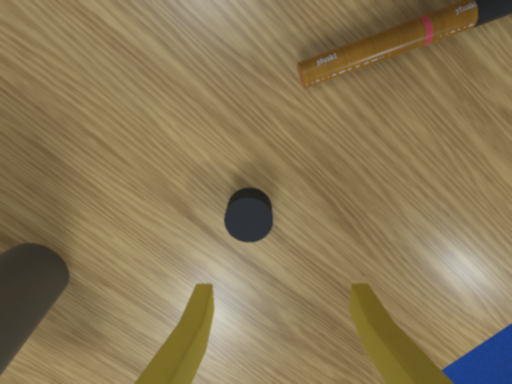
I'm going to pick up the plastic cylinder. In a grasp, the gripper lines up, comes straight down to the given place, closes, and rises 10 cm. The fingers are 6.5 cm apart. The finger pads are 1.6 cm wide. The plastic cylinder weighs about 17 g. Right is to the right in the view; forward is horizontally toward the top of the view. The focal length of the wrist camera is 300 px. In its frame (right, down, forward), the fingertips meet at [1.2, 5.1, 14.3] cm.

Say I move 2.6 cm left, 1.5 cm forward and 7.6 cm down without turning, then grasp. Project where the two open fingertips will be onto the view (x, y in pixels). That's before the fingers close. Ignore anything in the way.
[191, 208] and [284, 207]

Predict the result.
It's held firmly, and lifts cleanly.

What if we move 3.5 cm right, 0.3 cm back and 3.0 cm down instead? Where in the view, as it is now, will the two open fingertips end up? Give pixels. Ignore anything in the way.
[281, 268] and [395, 268]

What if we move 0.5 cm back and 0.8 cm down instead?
[216, 296] and [344, 296]

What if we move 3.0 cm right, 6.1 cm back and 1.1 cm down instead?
[273, 373] and [386, 373]

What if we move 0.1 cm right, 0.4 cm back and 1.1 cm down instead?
[219, 289] and [345, 289]

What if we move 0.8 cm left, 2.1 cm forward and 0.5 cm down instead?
[196, 254] and [333, 253]

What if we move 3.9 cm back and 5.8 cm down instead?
[228, 289] and [320, 289]

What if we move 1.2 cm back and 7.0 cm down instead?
[228, 246] and [320, 246]

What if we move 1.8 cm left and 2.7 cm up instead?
[157, 343] and [323, 343]
